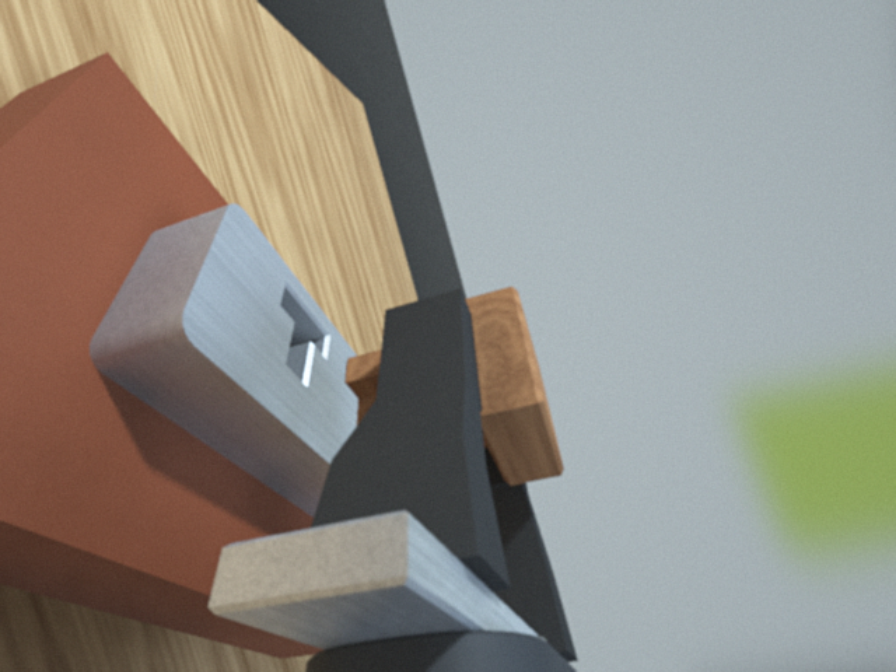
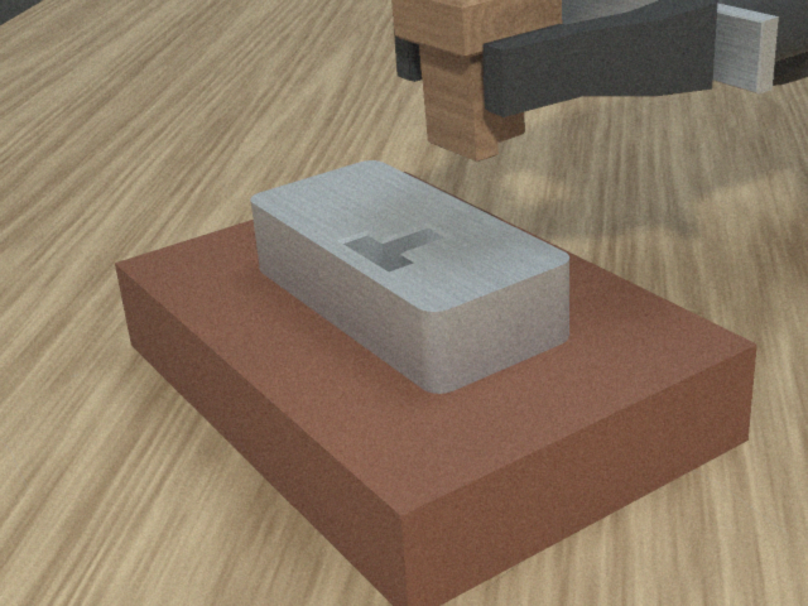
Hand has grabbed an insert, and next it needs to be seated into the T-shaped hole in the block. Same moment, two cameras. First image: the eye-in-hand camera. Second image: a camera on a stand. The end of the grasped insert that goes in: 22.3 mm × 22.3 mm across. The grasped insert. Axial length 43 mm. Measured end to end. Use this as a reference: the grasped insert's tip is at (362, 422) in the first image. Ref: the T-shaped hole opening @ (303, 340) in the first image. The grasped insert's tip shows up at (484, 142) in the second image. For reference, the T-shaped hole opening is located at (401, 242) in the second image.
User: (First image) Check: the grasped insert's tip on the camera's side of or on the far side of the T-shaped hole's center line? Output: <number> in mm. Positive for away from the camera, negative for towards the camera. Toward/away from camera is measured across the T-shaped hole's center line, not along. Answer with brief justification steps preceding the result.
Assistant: The first image: tip at (362, 422), T-shaped hole at (303, 340)
The second image: tip at (484, 142), T-shaped hole at (401, 242)
Let g be the gap along the axis, d the offset away from the first image's camera, and s the offset downward in the first image
s ≈ 24.4 mm
In the first image it looks 7.6 mm out along the axis: 0.88 g + 0.47 d - 0.04 s = 7.6
In the second image it looks 24.5 mm across the axis (right is positive): -0.96 d + 0.28 s = 24.5
Solving: g = 19.6 mm, d = -18.4 mm
So: -18.4

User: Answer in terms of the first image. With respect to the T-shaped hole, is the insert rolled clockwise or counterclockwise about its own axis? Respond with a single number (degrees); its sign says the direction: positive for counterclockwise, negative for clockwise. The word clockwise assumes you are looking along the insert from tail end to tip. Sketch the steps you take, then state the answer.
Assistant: Across its tip, its midline runs from (360, 462) to (364, 386)
Matched to the T-shaped hole, that would run from (360, 462) to (364, 386)
So it's rolled about 0°
So: 0

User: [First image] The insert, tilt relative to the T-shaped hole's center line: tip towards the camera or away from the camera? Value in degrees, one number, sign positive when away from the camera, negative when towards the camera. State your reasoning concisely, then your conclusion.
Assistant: Tip at (362, 422)
30 mm back along its center line: (483, 394)
If it were straight, that would be at (483, 394)
The difference has a component of 0.9 px away from the camera
At about 0.89 px/mm, that's 0.9 / 0.89 = 1.0 mm
Its tail end leans asin(1.0 / 30) = 2° that way, so its tip points towards the camera
So: -2
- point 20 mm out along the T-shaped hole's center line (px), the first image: (367, 322)
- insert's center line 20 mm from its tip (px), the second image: (479, 71)
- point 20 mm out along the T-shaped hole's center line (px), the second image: (397, 172)
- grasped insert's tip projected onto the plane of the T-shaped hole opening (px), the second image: (486, 208)
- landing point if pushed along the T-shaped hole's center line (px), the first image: (290, 439)

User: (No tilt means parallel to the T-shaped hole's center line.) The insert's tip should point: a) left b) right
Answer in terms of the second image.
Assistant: a

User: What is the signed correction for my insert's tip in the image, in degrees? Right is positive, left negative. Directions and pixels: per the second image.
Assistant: -2°
